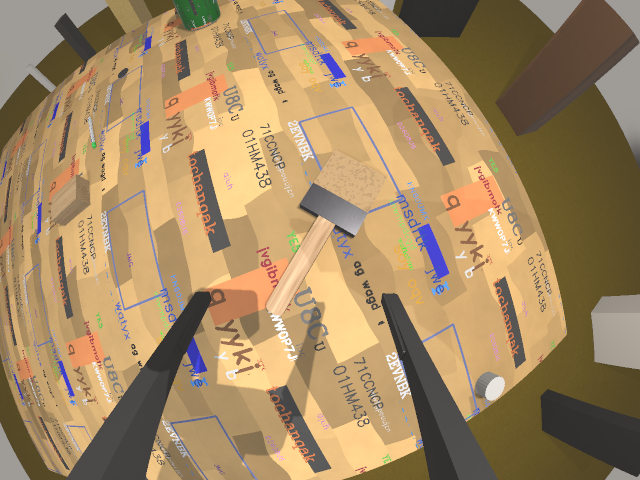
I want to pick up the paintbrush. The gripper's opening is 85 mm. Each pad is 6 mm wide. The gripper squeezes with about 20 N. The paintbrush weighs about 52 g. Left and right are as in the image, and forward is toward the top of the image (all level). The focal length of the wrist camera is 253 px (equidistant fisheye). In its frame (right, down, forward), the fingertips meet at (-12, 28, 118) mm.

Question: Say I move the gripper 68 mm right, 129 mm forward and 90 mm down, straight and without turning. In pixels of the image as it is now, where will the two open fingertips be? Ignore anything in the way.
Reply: (331, 152) and (415, 157)

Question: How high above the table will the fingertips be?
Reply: 32 mm

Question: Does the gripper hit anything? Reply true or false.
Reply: false
